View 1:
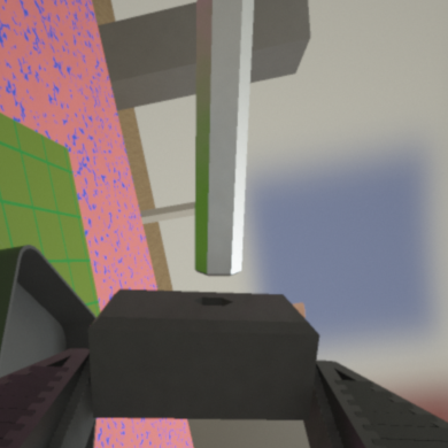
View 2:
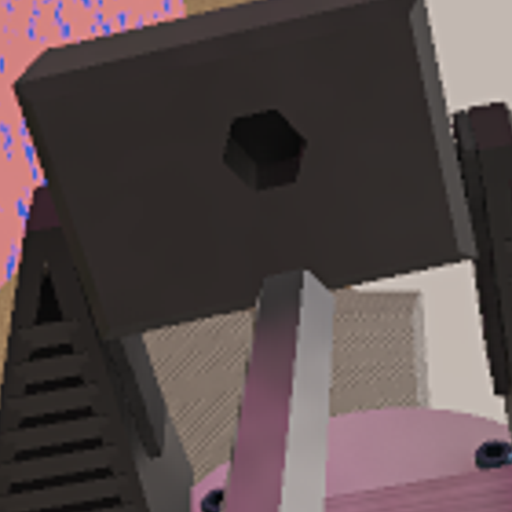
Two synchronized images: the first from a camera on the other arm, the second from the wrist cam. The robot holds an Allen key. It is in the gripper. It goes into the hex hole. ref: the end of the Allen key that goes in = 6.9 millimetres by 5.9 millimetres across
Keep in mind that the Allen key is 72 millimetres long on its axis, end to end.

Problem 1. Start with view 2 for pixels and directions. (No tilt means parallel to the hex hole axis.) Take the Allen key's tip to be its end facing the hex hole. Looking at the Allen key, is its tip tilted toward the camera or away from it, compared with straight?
toward
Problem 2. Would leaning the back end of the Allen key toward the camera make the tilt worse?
No
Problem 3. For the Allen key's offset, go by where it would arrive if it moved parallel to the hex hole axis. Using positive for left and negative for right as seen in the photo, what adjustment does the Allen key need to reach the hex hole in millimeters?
+4.2 mm
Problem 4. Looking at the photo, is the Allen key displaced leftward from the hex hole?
No
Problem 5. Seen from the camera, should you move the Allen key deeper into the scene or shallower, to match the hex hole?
Shallower
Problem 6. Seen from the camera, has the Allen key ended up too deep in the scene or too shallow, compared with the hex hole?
Too deep
